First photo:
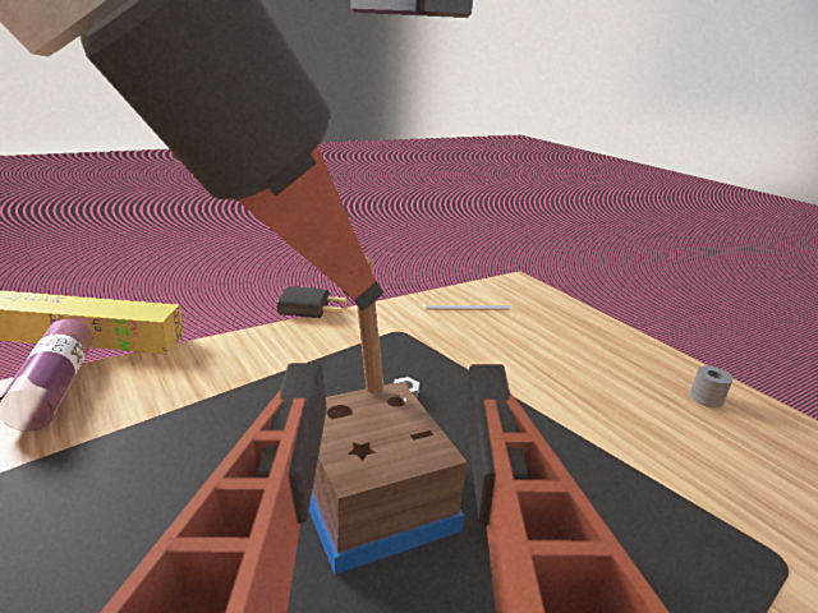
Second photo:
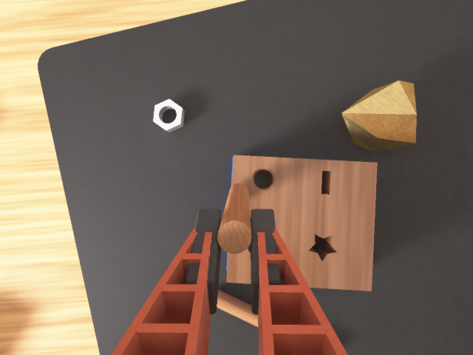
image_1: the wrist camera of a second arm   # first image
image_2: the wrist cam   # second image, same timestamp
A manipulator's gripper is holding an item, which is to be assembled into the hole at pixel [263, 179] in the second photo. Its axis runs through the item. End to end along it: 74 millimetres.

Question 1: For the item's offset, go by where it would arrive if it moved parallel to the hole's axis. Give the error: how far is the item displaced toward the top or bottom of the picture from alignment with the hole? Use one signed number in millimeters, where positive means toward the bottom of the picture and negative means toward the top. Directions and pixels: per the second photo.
+6.5 mm
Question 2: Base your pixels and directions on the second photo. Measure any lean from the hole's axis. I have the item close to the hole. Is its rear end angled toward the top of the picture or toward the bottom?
Bottom
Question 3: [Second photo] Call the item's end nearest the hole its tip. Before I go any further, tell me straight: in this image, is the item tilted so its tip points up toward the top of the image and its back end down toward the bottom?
Yes
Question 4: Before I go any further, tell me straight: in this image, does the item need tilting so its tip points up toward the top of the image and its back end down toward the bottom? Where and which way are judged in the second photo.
No
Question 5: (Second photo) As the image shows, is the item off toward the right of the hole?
No
